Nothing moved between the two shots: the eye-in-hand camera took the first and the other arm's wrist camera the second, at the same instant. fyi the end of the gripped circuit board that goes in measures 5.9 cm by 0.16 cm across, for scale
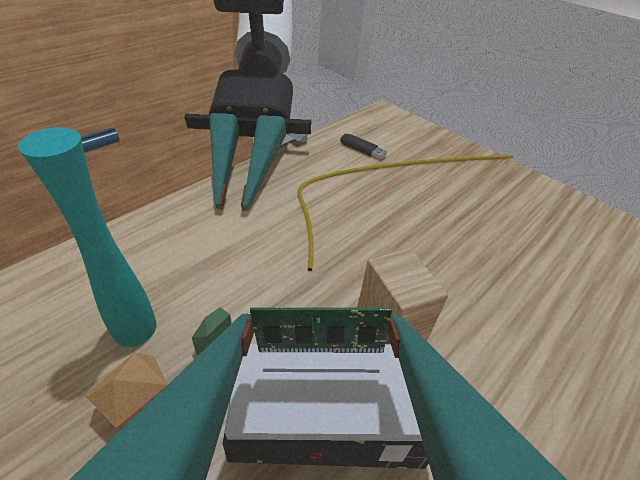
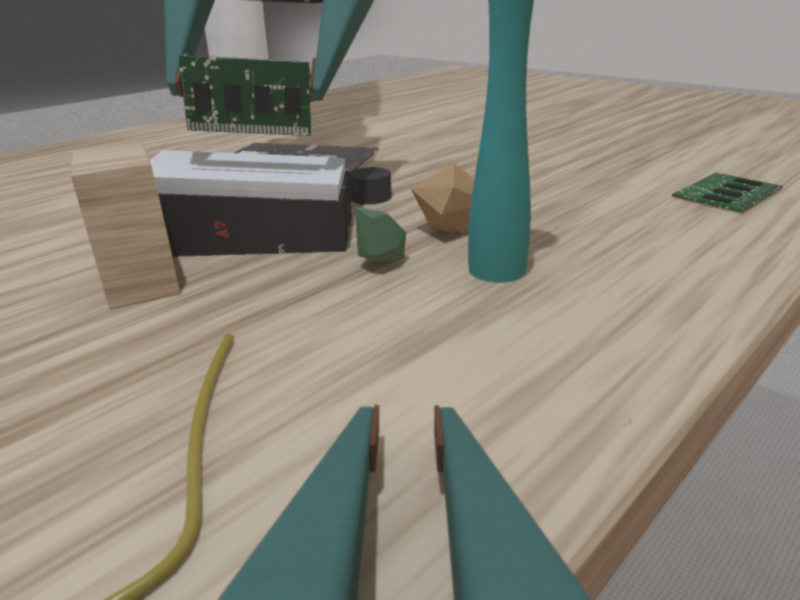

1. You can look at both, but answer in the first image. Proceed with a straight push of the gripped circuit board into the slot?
Yes. It's lined up and straight, so slide it straight in.

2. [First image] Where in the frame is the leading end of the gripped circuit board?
(321,351)

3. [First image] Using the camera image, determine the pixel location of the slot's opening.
(320,370)

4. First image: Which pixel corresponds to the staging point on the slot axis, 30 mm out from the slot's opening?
(320,338)

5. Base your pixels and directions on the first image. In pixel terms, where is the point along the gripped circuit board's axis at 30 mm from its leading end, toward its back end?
(320,314)

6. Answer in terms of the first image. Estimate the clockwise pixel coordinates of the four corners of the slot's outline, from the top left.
(264,368), (378,369), (378,372), (263,372)

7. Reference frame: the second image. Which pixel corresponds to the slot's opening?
(252,171)

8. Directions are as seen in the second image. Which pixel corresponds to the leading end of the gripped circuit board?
(249,132)

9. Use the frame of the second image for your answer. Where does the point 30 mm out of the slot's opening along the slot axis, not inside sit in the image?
(247,109)

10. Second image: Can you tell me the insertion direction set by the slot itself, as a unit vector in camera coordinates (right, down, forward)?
[-0.05, 0.88, 0.47]

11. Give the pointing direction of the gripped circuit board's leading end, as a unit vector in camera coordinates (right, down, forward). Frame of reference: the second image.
[-0.05, 0.88, 0.48]

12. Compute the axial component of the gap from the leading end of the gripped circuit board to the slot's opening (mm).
19 mm

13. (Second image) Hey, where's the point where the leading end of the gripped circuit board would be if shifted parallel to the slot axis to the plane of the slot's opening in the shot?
(252,171)

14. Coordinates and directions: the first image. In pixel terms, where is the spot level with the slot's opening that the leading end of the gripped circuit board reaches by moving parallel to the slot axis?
(321,370)
